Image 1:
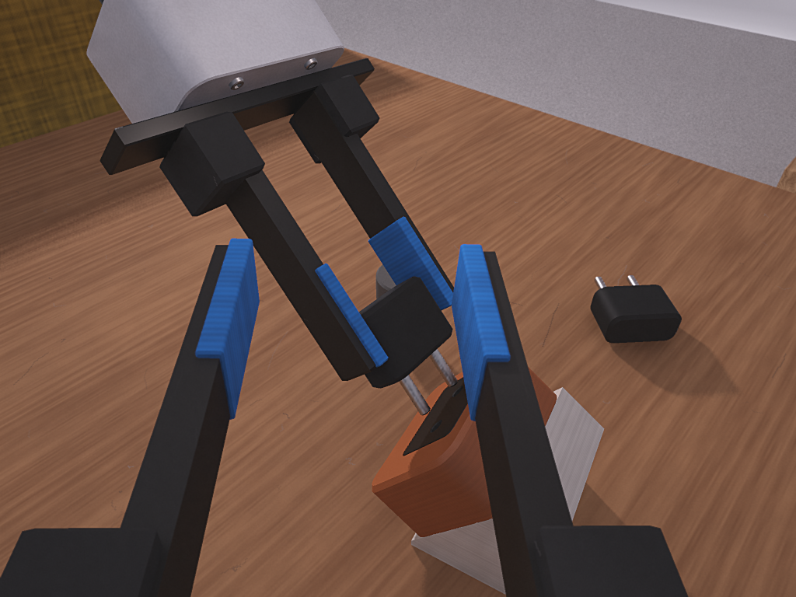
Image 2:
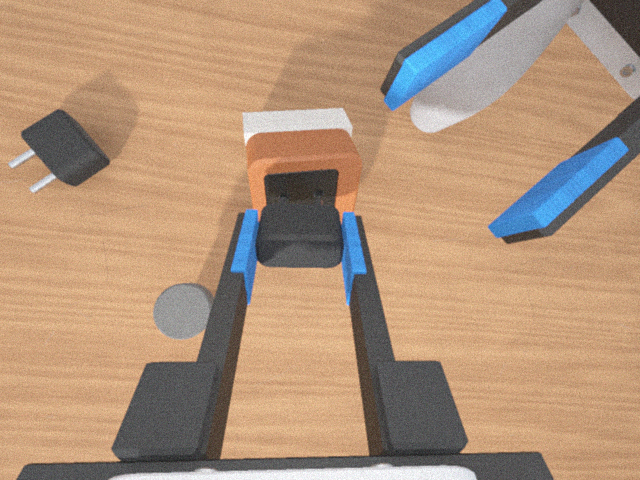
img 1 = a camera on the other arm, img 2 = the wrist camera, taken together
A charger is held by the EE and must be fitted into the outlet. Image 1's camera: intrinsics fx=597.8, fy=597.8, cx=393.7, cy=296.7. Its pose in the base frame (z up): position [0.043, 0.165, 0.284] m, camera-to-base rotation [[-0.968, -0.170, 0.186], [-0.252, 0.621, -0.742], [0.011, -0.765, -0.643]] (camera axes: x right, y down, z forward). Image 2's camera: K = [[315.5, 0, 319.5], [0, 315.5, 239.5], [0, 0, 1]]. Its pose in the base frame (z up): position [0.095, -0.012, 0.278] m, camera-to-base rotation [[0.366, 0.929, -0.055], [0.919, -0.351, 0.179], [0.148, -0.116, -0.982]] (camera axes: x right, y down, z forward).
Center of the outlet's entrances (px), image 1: [447, 408]
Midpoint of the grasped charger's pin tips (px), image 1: [440, 398]
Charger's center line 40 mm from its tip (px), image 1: [383, 309]
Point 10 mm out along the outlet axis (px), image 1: [428, 390]
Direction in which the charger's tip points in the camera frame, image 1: [0.54, 0.84, 0.08]
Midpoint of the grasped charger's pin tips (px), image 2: [300, 200]
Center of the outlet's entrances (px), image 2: [301, 195]
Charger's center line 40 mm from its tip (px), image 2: [299, 248]
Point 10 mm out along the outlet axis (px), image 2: [304, 207]
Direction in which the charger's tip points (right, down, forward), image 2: [-0.04, -0.64, 0.77]
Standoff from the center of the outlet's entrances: 4.3 mm
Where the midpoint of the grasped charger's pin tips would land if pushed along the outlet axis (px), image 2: [299, 195]
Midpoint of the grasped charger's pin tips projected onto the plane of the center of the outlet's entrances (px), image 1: [448, 406]
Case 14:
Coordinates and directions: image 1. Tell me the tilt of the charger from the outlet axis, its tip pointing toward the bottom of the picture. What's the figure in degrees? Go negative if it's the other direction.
13
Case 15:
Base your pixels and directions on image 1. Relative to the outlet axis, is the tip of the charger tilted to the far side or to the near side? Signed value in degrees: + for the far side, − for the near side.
1
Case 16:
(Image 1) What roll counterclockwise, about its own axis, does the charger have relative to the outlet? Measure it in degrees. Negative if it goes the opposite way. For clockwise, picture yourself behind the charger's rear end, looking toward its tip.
-1
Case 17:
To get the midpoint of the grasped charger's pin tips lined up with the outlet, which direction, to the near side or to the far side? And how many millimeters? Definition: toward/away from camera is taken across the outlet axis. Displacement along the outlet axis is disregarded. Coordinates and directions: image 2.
Far side, 0.3 mm
